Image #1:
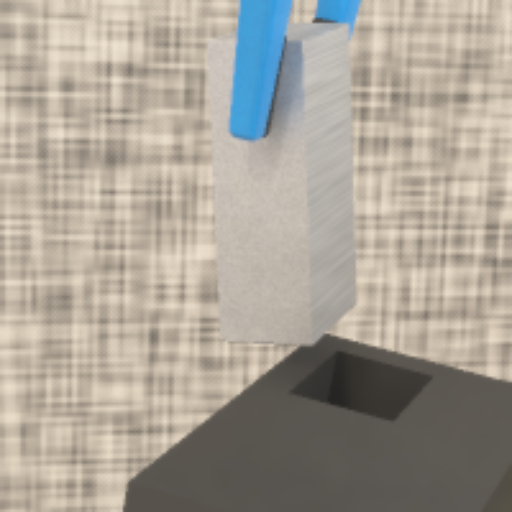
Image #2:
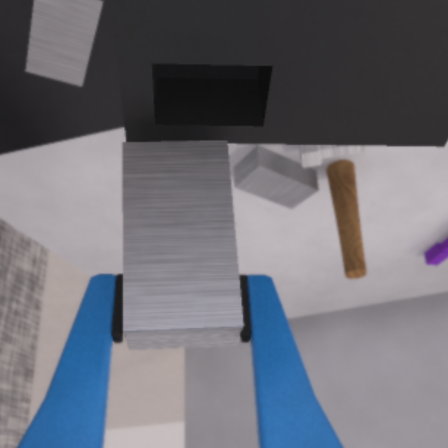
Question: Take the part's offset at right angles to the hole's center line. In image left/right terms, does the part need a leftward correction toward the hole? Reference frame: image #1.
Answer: No
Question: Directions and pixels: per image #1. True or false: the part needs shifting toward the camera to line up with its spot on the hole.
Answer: True
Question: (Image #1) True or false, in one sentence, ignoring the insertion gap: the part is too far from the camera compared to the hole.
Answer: True, it is too far from the camera.
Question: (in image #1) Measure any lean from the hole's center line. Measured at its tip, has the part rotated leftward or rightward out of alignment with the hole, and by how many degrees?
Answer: Rightward, 12°
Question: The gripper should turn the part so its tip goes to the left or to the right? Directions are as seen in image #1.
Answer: So the tip goes to the left.
